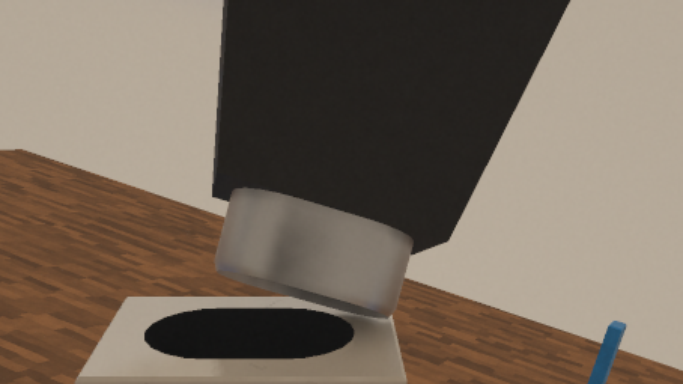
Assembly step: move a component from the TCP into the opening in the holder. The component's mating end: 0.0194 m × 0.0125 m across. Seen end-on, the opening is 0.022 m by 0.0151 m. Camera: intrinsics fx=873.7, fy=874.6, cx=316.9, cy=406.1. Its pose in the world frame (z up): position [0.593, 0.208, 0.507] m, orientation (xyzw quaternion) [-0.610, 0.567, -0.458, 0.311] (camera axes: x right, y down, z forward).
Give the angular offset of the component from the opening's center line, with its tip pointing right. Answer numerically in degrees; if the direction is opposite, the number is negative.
-16
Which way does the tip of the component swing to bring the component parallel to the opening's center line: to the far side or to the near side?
Far side
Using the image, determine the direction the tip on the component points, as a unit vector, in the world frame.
[-0.35, 0.09, -0.93]
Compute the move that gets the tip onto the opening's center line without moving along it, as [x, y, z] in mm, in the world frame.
[0.0, 5.5, -1.2]
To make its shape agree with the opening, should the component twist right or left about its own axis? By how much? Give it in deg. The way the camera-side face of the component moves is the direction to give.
Left, 6 deg
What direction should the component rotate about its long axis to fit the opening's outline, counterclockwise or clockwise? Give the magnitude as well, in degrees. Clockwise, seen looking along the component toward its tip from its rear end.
Clockwise, 6 deg
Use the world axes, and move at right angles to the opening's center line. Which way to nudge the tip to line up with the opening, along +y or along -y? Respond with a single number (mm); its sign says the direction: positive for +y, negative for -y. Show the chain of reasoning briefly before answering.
Move right ≈ -5.7 mm, along [-0.01, -0.98, 0.21]
Move to the far side ≈ 0.0 mm, along [1.00, -0.01, 0.03]
y: -5.7 × -0.98 + 0.0 × -0.01 = 5.6 mm
Answer: 5.6
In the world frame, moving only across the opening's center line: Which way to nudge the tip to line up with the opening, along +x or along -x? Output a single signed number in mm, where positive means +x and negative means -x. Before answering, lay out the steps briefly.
Move right ≈ -5.7 mm, along [-0.01, -0.98, 0.21]
Move to the far side ≈ 0.0 mm, along [1.00, -0.01, 0.03]
x: -5.7 × -0.01 + 0.0 × 1.0 = 0.1 mm
Answer: 0.1
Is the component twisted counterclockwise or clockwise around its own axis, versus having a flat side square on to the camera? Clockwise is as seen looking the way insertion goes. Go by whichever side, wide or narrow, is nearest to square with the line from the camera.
Counterclockwise
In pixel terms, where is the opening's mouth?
[249, 331]
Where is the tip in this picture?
[303, 295]
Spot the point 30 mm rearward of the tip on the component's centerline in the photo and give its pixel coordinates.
[377, 10]
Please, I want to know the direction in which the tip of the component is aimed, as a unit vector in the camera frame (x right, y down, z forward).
[-0.25, 0.97, 0.03]
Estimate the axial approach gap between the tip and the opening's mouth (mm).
3.9 mm
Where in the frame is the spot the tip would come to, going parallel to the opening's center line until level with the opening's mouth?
[303, 330]
